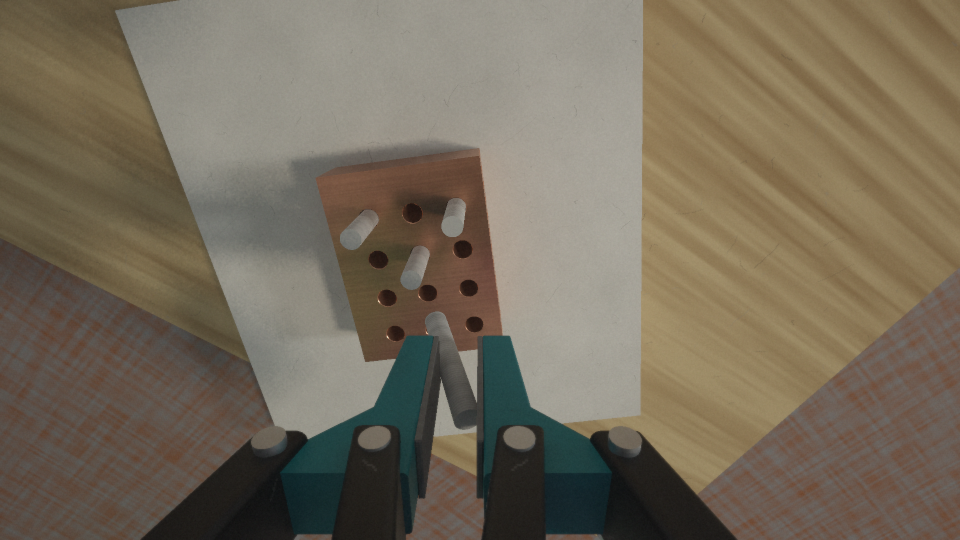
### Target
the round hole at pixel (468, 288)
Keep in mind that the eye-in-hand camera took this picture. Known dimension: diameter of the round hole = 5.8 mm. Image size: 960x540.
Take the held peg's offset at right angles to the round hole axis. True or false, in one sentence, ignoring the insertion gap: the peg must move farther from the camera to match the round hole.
True, it must move farther from the camera.

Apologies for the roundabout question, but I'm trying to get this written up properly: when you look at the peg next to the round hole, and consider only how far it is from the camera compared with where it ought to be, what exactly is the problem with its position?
It's too close to the camera

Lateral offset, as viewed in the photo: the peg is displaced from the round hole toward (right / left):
Left

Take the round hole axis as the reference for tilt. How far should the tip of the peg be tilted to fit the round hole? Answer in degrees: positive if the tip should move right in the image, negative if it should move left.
+17°

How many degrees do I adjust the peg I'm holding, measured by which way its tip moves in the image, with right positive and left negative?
17°

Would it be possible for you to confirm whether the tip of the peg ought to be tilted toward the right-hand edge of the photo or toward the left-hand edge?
It ought to be tilted toward the right-hand edge.

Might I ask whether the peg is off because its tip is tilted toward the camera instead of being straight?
Yes
